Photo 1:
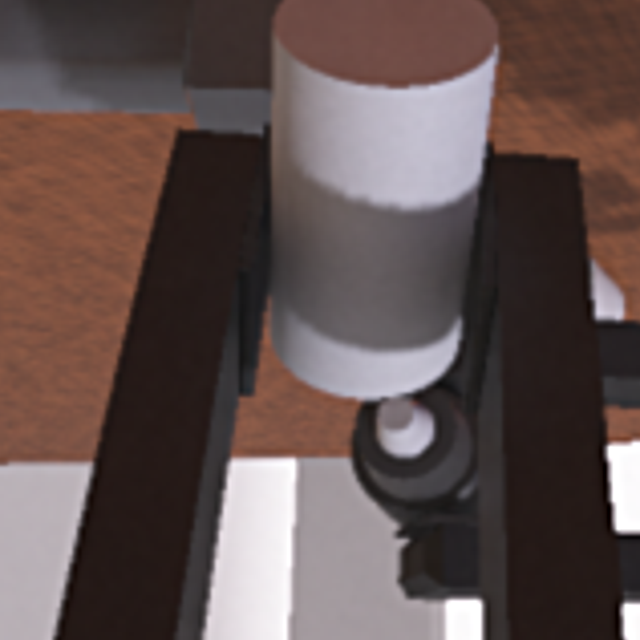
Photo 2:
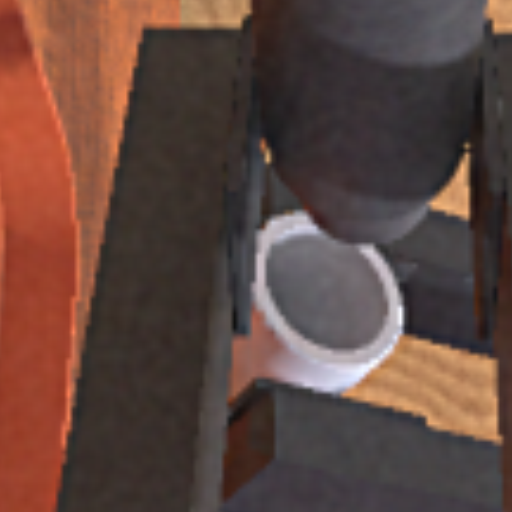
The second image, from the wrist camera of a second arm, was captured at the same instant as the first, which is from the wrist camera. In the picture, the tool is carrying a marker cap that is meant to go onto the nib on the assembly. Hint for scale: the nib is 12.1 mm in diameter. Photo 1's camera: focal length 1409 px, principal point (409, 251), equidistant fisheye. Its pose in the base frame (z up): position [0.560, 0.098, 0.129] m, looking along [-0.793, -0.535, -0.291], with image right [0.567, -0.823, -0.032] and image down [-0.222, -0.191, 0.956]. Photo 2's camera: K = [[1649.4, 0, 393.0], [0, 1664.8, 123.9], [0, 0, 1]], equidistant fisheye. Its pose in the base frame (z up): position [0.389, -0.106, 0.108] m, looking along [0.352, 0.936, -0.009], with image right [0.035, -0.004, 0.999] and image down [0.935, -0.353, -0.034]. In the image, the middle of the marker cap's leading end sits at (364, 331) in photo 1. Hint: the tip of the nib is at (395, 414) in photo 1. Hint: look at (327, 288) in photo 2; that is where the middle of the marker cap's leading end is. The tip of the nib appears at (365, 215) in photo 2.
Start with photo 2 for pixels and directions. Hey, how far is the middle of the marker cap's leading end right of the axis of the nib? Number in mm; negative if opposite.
-3
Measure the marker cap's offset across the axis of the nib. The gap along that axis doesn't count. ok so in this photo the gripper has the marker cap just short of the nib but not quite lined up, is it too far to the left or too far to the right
too far to the left
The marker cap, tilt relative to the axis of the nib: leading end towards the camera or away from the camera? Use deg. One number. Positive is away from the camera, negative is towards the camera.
+12
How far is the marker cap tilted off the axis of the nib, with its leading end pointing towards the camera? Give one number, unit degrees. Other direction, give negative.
-12
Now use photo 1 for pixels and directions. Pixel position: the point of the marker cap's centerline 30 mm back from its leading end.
(385, 44)
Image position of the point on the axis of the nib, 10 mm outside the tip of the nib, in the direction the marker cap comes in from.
(379, 390)
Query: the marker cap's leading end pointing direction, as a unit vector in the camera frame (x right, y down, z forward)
[-0.07, 0.76, 0.65]
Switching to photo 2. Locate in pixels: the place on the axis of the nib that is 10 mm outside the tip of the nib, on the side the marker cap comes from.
(364, 260)
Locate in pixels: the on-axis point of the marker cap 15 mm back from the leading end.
(255, 359)
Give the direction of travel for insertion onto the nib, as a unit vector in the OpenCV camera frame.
[0.02, -0.45, -0.89]
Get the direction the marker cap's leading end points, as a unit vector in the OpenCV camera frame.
[0.51, -0.54, -0.67]
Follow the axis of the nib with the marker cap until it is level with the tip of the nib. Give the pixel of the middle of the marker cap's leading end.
(324, 212)
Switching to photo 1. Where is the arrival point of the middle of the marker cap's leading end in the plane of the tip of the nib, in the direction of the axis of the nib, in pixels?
(394, 380)
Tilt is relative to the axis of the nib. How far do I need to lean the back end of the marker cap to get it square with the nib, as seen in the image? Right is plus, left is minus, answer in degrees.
-11°
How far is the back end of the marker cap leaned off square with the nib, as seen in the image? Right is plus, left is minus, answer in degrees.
11°
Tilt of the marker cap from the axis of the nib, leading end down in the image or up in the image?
Down
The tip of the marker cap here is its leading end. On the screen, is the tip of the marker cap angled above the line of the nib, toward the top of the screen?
No
